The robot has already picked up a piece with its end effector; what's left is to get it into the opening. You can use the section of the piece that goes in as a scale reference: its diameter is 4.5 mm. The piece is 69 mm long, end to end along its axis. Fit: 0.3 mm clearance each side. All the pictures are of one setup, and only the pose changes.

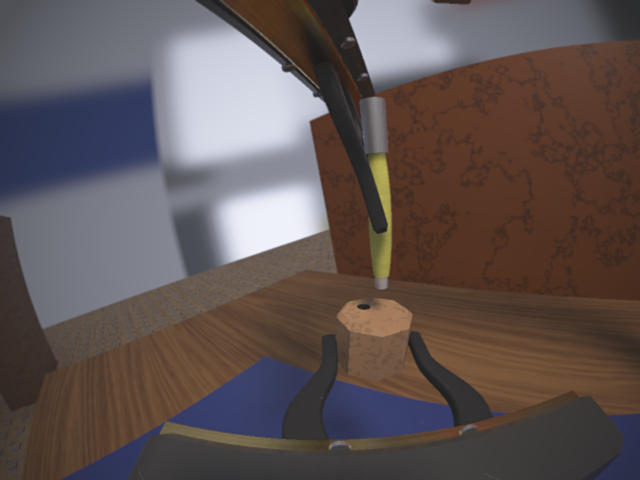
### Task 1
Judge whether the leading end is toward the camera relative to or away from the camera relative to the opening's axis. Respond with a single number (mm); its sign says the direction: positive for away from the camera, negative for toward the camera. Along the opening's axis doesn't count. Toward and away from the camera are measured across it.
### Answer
-4.6

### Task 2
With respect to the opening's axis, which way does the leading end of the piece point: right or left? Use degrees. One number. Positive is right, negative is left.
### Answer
+4

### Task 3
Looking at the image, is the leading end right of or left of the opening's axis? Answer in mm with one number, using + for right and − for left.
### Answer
+6.5

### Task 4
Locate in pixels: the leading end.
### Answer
(381, 287)

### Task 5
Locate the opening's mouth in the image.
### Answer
(363, 306)

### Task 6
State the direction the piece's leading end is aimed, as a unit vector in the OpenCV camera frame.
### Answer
[0.08, 0.97, 0.25]

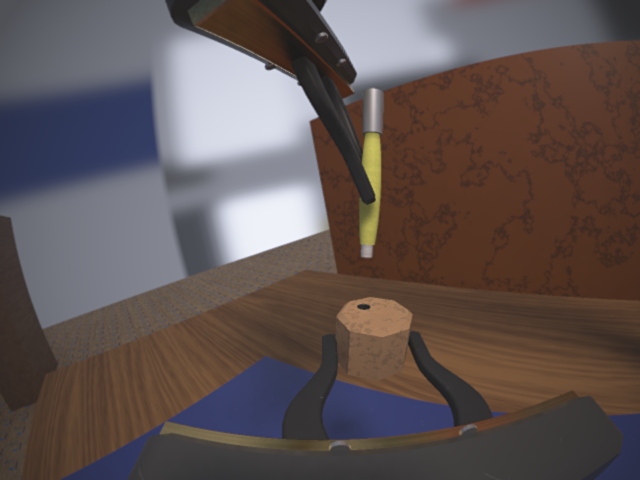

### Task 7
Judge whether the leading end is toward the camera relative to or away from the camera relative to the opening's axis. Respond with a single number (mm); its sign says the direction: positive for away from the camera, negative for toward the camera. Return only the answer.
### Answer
+2.1

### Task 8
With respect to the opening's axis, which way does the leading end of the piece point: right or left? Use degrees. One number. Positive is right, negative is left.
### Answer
-2

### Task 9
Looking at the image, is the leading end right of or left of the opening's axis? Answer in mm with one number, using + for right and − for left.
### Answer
0.0

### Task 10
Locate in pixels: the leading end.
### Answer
(366, 256)

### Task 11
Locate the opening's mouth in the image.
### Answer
(363, 306)

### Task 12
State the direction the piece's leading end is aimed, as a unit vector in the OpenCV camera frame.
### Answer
[-0.06, 1.00, 0.07]

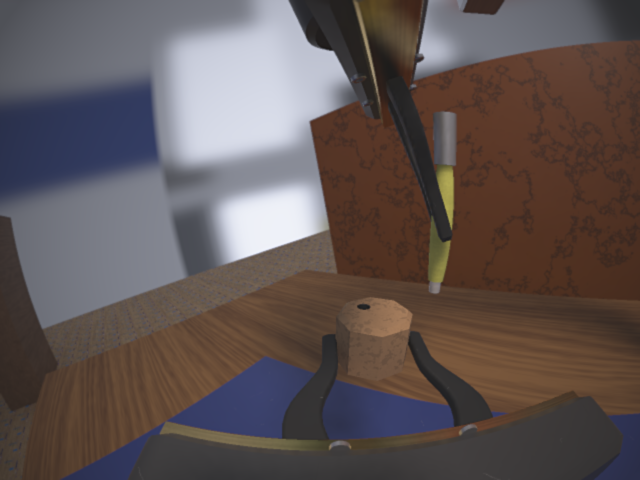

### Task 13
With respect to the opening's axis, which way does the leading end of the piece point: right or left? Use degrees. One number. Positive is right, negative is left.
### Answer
0

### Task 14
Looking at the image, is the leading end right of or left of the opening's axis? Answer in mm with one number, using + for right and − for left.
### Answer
+28.3

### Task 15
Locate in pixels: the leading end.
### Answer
(434, 291)

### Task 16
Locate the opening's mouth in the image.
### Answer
(363, 306)

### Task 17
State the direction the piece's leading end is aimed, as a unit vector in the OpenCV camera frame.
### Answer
[0.00, 0.97, 0.25]

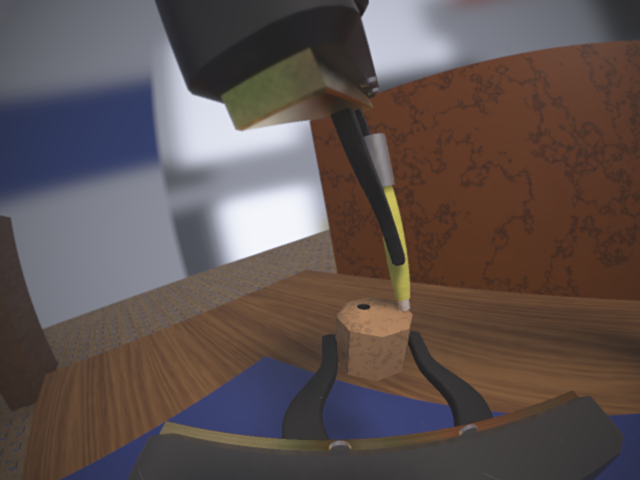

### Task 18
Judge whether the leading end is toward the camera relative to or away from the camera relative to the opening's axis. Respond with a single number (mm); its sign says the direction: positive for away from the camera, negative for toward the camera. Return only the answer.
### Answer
-0.2

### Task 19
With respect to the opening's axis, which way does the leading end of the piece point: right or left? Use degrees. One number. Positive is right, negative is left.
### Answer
+13

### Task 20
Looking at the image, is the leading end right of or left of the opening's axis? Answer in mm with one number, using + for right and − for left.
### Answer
+16.9

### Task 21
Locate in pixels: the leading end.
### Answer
(404, 308)

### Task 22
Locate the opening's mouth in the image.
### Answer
(363, 306)

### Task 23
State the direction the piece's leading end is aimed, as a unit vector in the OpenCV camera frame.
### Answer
[0.21, 0.96, 0.16]

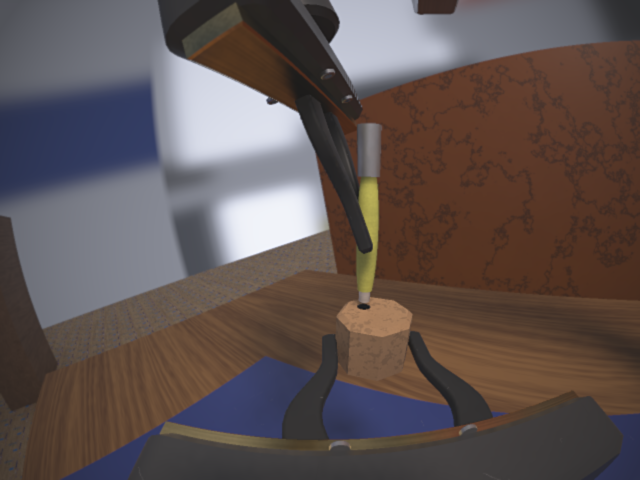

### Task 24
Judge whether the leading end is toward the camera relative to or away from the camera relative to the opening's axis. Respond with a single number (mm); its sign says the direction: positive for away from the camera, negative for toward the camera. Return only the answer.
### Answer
0.0

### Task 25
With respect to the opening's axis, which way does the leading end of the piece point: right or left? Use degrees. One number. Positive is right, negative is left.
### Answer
0

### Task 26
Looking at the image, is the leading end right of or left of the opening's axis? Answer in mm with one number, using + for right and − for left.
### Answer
0.0

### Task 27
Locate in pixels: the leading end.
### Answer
(364, 300)

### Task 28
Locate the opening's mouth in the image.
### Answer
(363, 306)

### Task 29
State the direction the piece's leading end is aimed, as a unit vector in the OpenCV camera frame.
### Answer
[0.00, 0.97, 0.25]

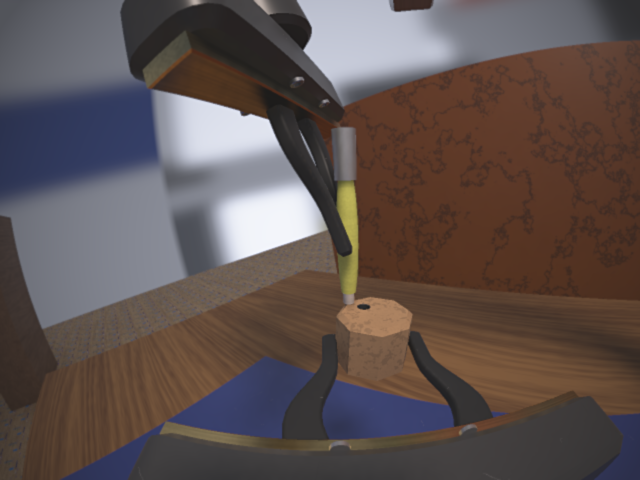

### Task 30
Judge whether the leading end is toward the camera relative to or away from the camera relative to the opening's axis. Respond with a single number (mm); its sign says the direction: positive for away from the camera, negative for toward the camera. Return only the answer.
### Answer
+0.9

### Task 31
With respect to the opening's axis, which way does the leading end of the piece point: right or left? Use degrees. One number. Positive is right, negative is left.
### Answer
+3

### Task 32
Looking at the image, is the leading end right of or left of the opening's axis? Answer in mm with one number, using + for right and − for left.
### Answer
-6.3

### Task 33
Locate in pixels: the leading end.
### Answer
(348, 302)

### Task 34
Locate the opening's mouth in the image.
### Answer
(363, 306)

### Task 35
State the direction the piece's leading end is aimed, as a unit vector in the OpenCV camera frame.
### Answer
[0.05, 0.97, 0.25]

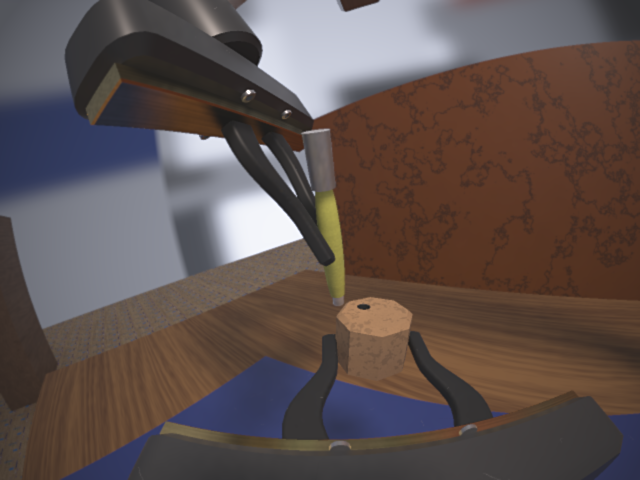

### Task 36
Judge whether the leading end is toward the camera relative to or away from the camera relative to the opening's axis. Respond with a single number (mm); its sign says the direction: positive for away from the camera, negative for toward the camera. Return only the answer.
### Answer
+1.4

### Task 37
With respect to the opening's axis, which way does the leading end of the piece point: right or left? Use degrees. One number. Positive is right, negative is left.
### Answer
+6

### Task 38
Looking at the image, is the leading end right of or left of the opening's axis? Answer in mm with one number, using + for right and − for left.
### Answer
-10.6

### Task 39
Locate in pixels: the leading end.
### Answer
(338, 302)

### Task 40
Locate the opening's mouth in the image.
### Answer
(363, 306)

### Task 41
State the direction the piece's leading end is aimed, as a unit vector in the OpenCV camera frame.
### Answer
[0.13, 0.88, 0.46]

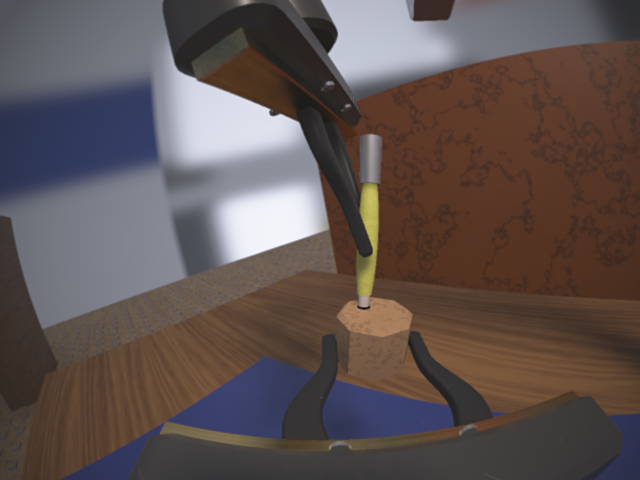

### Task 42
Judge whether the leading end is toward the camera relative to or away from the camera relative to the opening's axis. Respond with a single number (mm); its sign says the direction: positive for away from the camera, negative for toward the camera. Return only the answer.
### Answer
+0.1

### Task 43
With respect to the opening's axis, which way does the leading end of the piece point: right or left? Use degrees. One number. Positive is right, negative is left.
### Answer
-1

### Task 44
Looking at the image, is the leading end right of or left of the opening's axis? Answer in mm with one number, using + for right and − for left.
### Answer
-0.2

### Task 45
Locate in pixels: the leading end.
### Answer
(363, 305)

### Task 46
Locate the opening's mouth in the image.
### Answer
(363, 306)

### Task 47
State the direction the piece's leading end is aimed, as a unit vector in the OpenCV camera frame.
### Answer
[-0.04, 1.00, 0.09]
